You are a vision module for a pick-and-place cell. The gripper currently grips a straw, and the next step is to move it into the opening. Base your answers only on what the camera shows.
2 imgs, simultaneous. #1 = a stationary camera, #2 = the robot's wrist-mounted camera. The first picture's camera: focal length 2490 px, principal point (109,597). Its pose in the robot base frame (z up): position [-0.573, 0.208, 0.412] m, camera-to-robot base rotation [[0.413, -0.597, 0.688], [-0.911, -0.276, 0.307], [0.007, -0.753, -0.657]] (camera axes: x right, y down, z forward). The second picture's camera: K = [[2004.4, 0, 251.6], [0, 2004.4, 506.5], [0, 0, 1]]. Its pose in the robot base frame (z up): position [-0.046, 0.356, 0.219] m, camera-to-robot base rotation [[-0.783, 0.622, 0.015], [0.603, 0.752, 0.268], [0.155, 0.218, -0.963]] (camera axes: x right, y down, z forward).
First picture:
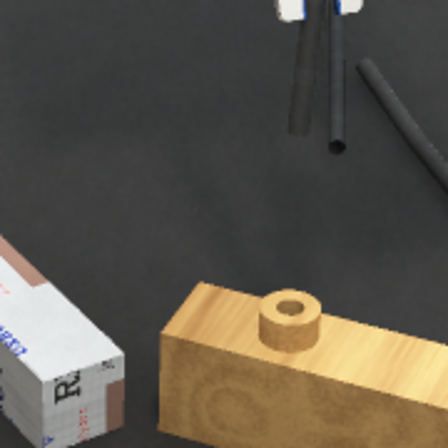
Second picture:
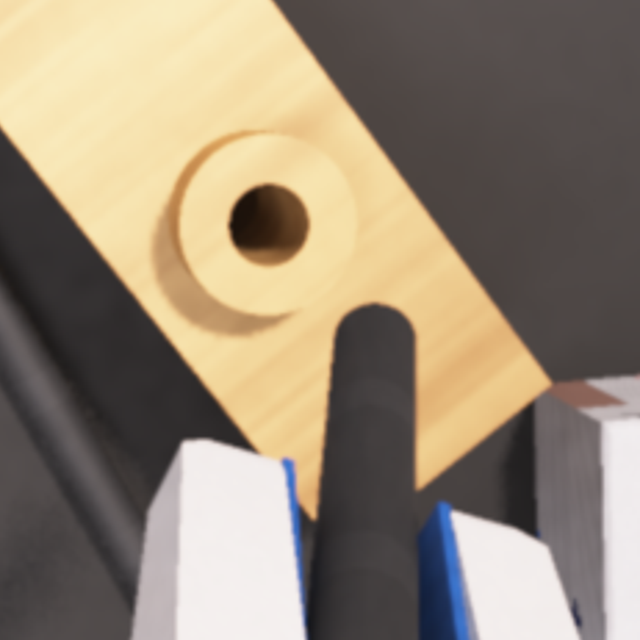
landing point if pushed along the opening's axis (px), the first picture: (287,299)
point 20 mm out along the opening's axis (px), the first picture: (294,242)
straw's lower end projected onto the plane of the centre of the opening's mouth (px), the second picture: (255,264)
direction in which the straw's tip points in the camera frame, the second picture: [0.07, -0.45, 0.89]
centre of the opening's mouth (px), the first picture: (290,307)
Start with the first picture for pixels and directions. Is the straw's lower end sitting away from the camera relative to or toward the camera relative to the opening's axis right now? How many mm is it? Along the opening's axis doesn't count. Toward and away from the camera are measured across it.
away, 3.6 mm
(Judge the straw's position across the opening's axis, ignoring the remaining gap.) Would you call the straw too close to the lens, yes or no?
No
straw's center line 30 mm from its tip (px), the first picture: (312,12)
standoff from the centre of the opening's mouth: 49.7 mm
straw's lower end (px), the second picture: (374,342)
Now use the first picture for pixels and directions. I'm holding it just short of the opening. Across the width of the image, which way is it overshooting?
To the left.
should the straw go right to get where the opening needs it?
yes
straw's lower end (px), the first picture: (298,133)
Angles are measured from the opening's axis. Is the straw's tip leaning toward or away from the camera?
It's leaning toward the camera.
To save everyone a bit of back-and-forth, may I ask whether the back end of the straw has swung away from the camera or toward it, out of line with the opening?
Away
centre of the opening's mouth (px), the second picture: (269,225)
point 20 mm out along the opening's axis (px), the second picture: (310,246)
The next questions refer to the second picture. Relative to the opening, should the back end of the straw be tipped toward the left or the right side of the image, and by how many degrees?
Toward the right side, 13 degrees
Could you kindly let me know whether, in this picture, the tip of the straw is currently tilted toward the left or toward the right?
The tip is tilted toward the right.
